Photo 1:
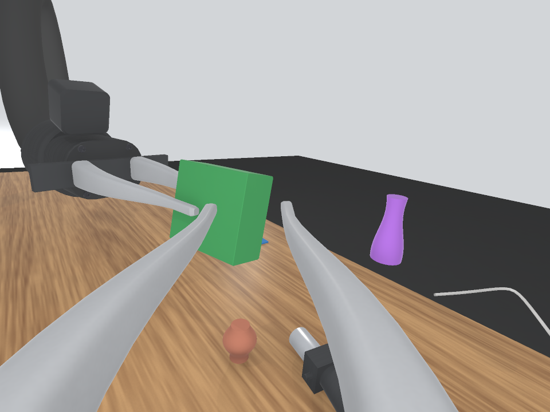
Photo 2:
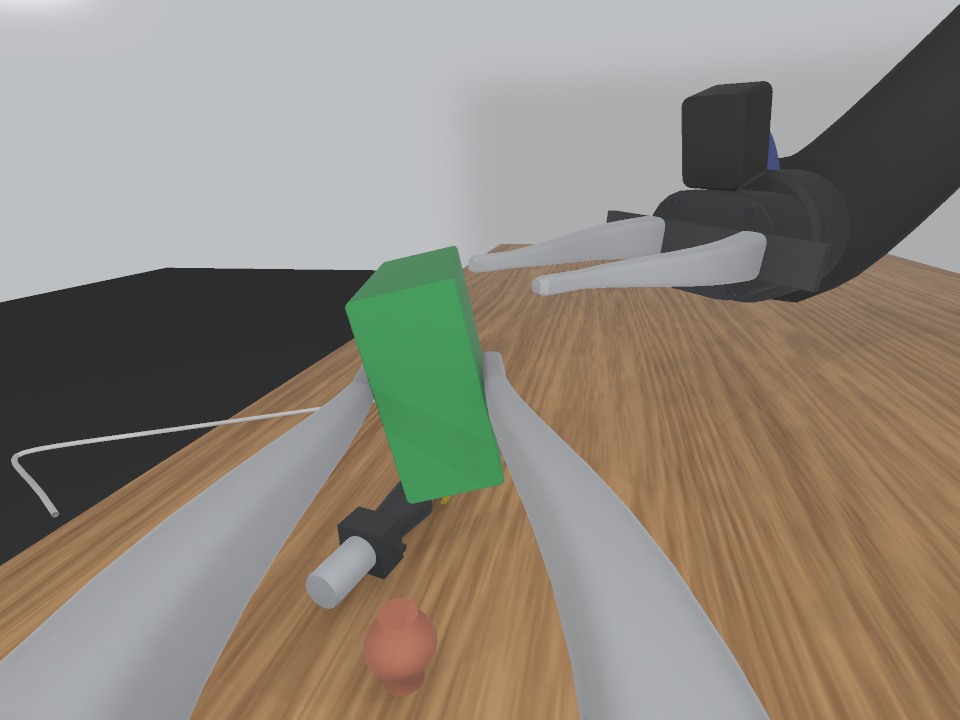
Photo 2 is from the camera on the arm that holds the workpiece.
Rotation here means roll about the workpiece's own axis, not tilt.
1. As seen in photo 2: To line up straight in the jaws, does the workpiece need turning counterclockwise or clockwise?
clockwise
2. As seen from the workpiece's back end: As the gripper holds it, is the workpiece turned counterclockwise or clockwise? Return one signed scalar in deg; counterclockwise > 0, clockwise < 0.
11
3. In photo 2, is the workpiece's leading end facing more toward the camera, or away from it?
away
